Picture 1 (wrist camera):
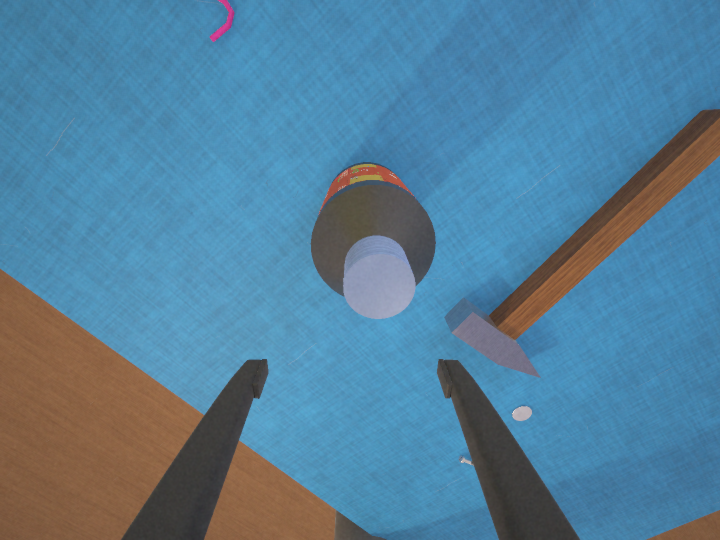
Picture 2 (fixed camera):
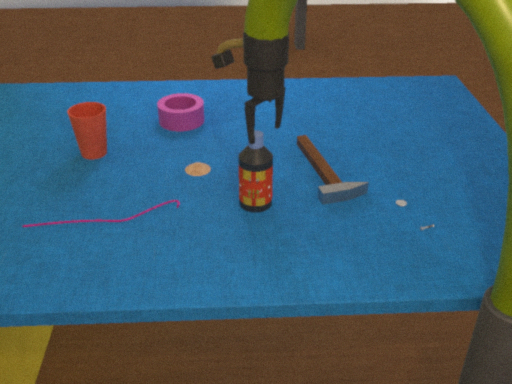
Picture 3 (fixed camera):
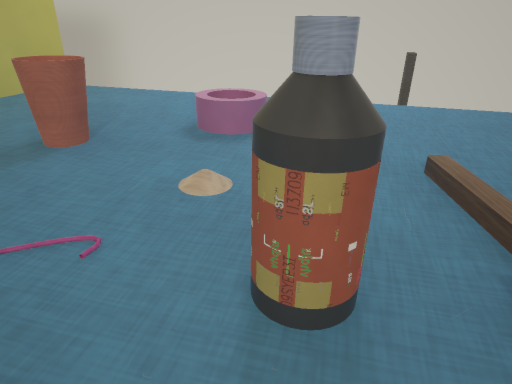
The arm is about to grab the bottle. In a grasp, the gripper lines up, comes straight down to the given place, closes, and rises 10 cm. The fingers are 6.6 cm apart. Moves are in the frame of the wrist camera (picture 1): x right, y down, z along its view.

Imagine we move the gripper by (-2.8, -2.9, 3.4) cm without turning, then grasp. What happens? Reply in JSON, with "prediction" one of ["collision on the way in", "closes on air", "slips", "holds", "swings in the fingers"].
{"prediction": "collision on the way in"}

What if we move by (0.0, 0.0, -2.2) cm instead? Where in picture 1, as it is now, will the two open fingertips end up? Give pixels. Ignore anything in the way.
(249, 384) and (452, 384)

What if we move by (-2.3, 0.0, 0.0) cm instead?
(208, 365) and (378, 365)

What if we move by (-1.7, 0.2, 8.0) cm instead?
(276, 331) and (381, 332)

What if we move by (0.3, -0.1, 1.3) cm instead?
(283, 354) and (437, 354)

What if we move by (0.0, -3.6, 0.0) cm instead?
(268, 271) and (437, 272)

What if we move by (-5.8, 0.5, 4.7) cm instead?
(183, 349) and (308, 349)

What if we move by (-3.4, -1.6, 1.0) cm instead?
(193, 321) and (351, 321)

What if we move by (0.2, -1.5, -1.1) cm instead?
(265, 332) and (450, 332)
